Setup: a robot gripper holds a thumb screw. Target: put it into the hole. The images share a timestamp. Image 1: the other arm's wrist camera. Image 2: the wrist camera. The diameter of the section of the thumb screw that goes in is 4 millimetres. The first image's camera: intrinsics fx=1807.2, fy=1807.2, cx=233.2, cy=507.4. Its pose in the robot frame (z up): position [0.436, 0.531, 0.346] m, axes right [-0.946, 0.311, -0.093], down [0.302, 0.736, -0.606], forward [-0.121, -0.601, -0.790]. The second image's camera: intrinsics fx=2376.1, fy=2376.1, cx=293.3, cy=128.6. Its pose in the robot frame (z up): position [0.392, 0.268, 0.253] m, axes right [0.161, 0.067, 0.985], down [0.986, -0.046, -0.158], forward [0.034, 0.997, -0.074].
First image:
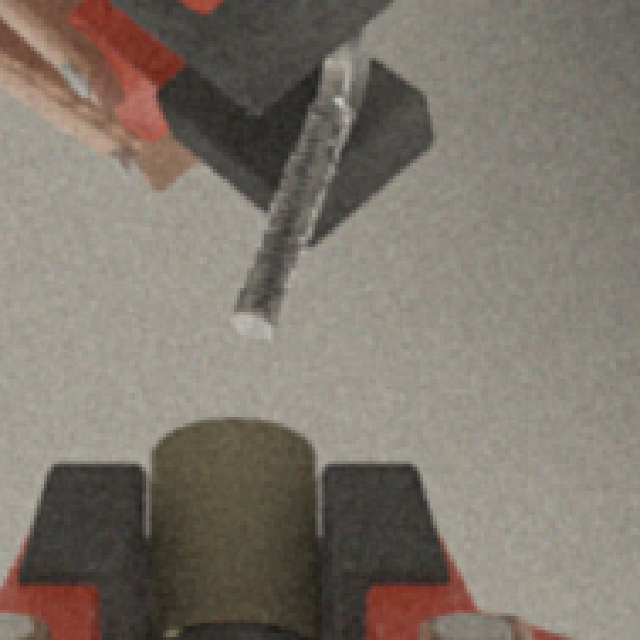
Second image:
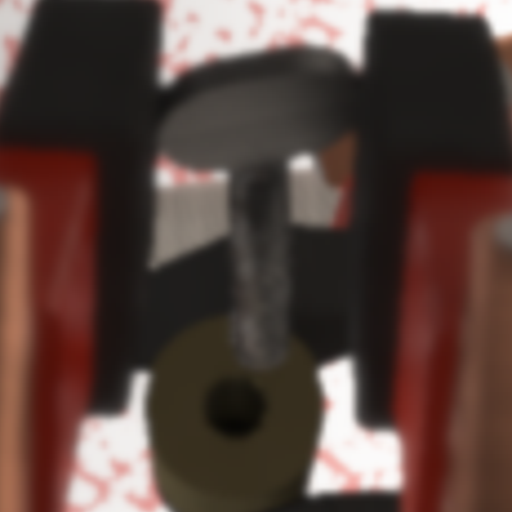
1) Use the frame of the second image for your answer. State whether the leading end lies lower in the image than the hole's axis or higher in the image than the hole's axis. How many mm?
2.0 mm higher

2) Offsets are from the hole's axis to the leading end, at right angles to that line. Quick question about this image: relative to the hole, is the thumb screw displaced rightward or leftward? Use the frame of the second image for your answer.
It's displaced rightward.

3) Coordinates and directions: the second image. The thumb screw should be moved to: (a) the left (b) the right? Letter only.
a

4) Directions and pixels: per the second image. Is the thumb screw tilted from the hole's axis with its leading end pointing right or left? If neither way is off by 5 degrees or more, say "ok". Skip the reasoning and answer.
ok

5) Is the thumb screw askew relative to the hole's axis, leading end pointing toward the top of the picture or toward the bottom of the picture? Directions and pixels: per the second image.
Down

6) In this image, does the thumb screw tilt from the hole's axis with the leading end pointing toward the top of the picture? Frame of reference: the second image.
No
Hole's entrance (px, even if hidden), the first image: [233, 460]
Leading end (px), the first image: [252, 325]
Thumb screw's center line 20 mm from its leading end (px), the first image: [320, 141]
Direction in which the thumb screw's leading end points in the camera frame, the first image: [-0.31, 0.85, -0.42]
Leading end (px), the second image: [261, 345]
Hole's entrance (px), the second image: [235, 406]
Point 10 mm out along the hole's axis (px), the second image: [236, 379]
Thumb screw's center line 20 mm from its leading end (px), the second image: [259, 182]
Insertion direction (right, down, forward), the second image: [-0.03, 0.30, 0.95]
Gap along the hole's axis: 11.9 mm
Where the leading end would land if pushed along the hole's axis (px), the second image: [258, 380]
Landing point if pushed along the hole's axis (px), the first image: [252, 447]

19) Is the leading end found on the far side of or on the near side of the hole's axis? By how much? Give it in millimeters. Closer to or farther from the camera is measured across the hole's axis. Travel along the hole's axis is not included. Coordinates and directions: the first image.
2.1 mm to the near side
